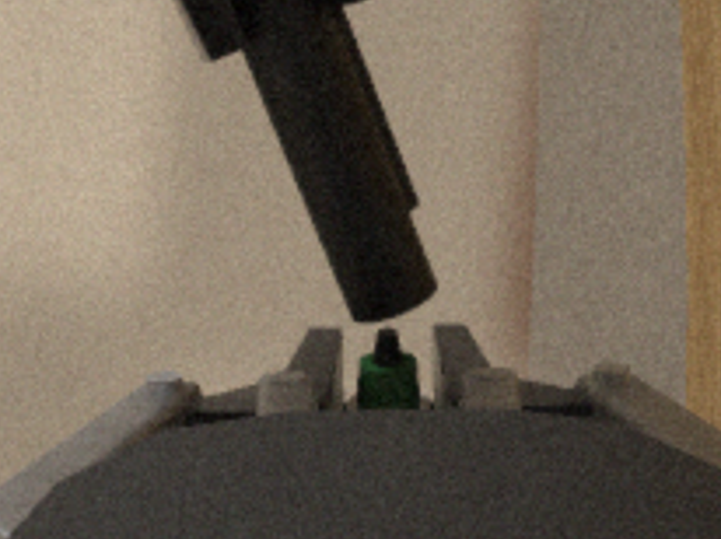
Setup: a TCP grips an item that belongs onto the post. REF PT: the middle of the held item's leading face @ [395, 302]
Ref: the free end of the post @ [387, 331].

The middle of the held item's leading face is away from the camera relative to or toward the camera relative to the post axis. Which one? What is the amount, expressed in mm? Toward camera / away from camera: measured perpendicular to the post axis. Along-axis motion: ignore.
0.6 mm toward
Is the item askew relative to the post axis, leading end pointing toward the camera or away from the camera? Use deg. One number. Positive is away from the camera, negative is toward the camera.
-2.2
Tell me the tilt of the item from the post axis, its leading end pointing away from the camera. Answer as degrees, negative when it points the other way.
-2.2
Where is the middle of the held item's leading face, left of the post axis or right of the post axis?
right
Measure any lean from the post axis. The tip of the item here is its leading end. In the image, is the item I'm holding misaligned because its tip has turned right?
Yes
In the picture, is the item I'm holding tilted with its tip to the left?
No
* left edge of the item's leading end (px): [352, 318]
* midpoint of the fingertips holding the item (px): [293, 26]
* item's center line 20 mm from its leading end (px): [345, 178]
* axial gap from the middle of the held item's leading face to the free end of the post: 4.8 mm
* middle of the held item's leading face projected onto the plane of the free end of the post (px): [395, 332]
